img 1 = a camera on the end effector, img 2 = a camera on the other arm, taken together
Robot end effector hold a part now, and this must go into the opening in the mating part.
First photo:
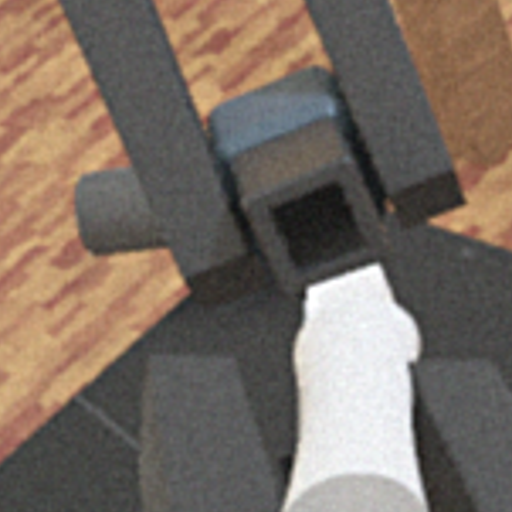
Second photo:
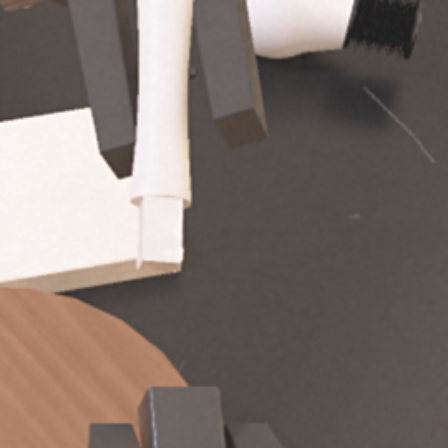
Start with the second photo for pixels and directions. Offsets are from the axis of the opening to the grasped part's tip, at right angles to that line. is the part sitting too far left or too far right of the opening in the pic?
too far left

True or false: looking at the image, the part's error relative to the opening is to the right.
False

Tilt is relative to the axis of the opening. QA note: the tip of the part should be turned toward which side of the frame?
Right

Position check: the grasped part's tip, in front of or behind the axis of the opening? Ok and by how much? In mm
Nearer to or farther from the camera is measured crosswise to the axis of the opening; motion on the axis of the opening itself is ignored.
in front, 1 mm

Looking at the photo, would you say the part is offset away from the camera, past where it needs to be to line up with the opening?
No

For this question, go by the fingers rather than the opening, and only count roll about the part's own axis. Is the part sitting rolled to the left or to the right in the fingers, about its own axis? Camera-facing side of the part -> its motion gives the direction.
right

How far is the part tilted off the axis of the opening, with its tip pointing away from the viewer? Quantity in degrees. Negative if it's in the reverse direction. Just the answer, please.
7

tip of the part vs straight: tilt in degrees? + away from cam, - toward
+7°
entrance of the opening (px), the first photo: [317, 229]
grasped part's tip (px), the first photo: [357, 309]
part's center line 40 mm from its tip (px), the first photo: [354, 484]
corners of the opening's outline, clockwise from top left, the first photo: [267, 210], [338, 181], [368, 248], [296, 277]
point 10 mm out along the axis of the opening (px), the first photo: [331, 271]
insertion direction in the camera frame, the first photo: [0.05, -0.23, 0.97]
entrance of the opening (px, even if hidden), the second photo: [177, 396]
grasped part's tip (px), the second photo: [158, 266]
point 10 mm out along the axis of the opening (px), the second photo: [171, 333]
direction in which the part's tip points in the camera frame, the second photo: [-0.09, 0.94, -0.33]
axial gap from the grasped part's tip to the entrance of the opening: 21 mm
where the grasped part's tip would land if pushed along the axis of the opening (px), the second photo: [170, 395]
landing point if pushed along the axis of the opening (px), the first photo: [325, 218]
